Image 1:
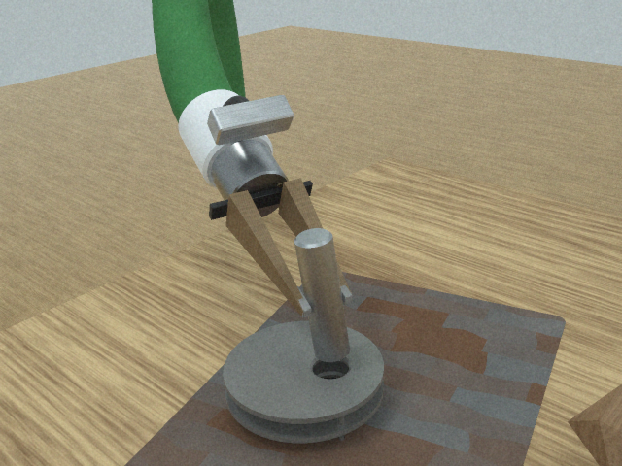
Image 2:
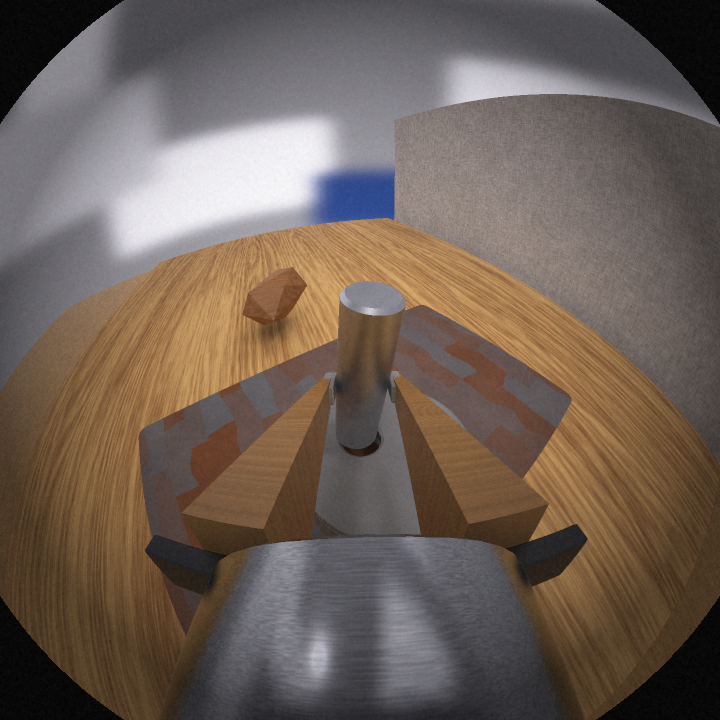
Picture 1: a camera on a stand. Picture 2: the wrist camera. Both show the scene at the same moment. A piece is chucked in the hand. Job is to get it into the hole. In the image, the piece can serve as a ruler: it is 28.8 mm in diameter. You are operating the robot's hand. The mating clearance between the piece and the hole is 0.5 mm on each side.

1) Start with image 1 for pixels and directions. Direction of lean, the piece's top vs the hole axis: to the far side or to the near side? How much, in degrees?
1° to the near side
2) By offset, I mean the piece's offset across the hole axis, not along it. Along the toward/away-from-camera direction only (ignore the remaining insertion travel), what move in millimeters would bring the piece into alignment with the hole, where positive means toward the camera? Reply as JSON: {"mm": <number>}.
{"mm": 4}
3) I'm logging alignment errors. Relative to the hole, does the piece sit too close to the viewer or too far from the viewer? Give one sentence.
It sits too far from the viewer.
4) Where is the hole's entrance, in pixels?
(330, 365)
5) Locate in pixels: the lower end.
(332, 352)
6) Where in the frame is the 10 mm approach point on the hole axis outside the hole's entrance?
(330, 355)
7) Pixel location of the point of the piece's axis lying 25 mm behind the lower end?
(328, 327)
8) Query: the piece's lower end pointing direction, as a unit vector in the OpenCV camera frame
[0.15, 0.88, 0.44]
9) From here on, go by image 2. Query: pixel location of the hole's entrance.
(361, 437)
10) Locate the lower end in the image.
(355, 432)
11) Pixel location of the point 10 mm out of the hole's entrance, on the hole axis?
(360, 429)
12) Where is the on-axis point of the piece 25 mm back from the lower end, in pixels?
(358, 411)
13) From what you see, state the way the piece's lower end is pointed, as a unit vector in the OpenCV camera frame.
[-0.08, 0.74, 0.67]
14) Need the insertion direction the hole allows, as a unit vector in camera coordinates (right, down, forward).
[0.02, 0.77, 0.64]
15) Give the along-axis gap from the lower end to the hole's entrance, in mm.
10
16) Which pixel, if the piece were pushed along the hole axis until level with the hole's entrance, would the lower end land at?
(356, 440)
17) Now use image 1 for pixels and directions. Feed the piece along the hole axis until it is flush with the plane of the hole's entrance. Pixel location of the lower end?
(332, 363)
